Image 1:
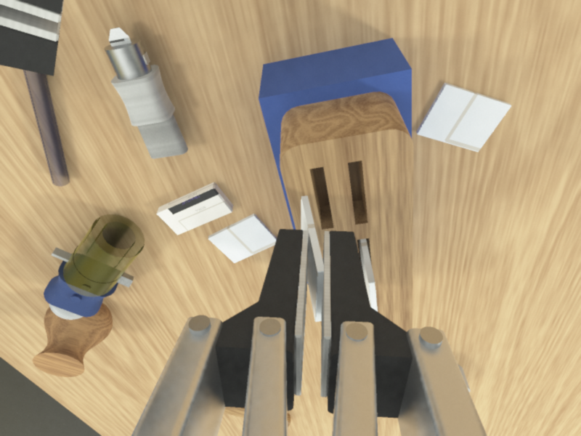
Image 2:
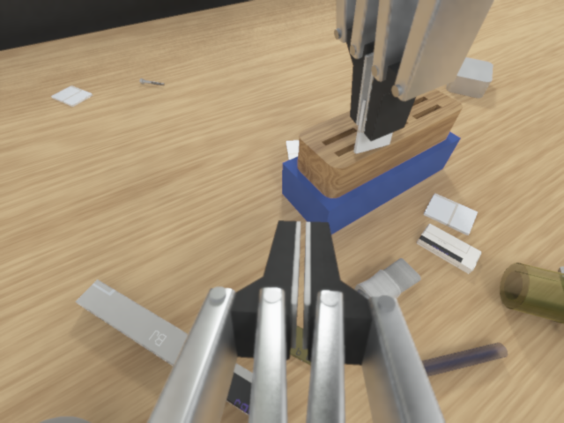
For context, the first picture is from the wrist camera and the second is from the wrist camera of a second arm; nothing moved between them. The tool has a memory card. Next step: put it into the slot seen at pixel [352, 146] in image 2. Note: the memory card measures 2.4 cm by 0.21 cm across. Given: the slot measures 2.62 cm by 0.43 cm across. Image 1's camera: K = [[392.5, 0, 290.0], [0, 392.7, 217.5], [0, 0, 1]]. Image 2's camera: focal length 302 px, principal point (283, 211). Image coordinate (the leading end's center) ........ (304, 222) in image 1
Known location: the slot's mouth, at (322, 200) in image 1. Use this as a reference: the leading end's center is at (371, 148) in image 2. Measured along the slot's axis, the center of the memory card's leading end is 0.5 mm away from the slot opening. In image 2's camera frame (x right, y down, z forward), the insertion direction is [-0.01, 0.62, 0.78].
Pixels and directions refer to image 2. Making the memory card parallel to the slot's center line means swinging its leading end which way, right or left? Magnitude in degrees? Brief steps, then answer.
Leading end at (371, 148)
10 mm back along its center line: (375, 133)
If it were straight, that would be at (376, 134)
The difference has a component of 1.1 px left
At about 1.8 px/mm, that's 1.1 / 1.8 = 0.6 mm
Its back end leans asin(0.6 / 10) = 3° that way, so its leading end points right
Answer: Left, 3°
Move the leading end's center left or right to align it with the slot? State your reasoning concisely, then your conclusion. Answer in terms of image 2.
Leading end at (371, 148), slot at (352, 146)
Gap along the axis ≈ 0.5 mm
Pushed straight in, it lands at (371, 149)
Its miss has a component of 18.6 px right
Scale that way ≈ 1.7 px/mm
Offset = 18.6 / 1.7 = 10.9 mm
Answer: Left
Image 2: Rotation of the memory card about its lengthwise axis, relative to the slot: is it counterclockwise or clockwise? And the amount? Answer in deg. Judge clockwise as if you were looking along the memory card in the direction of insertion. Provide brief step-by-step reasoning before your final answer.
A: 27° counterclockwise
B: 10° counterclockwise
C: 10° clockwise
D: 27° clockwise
Across its leading end, its midline runs from (354, 153) to (388, 143)
Matched to the slot, that would run from (357, 154) to (385, 142)
So it's rolled about 10° clockwise
Answer: C
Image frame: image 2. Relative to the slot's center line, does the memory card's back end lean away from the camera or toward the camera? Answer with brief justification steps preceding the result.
If it were straight, the memory card would be seen about 52° from end-on
It's seen about 58° from end-on
Its back end leans 58 - 52 = 6° away from the camera, so its leading end points toward the camera
Answer: Away
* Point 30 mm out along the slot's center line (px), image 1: (329, 269)
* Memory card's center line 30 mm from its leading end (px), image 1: (318, 292)
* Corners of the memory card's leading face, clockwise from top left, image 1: (301, 195), (307, 195), (306, 245), (301, 246)
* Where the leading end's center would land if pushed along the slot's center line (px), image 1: (304, 221)
